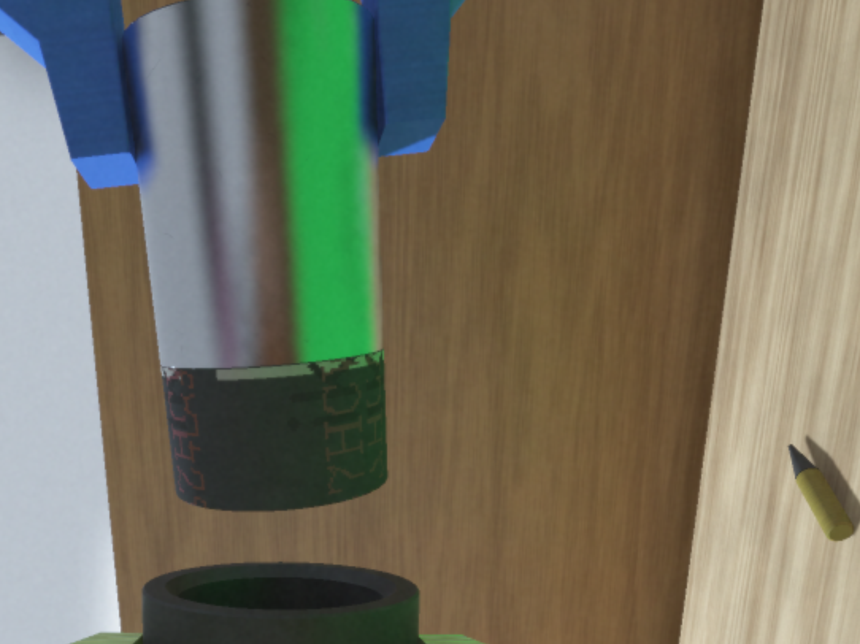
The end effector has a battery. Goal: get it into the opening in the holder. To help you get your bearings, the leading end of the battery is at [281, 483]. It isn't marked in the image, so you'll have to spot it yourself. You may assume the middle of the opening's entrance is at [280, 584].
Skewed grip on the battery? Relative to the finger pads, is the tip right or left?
Left
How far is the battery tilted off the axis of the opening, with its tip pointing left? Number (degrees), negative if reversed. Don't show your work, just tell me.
-5
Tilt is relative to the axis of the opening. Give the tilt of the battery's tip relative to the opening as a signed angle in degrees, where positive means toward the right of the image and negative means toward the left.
+5°
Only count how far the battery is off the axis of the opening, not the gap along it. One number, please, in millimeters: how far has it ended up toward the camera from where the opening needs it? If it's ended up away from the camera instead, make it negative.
+3.7 mm
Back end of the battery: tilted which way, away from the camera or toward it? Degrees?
Toward the camera, 10°
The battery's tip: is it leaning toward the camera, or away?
away
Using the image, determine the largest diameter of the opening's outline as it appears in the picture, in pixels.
207
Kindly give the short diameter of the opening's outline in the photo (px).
40
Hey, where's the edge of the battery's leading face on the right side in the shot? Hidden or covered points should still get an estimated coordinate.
[386, 476]
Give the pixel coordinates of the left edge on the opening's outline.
[178, 583]
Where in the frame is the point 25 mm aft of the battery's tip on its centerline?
[269, 317]
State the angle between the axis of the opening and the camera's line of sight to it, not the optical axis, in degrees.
79
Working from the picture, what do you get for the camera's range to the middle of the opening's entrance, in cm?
13.0 cm
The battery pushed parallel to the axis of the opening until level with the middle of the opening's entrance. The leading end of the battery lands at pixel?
[281, 588]
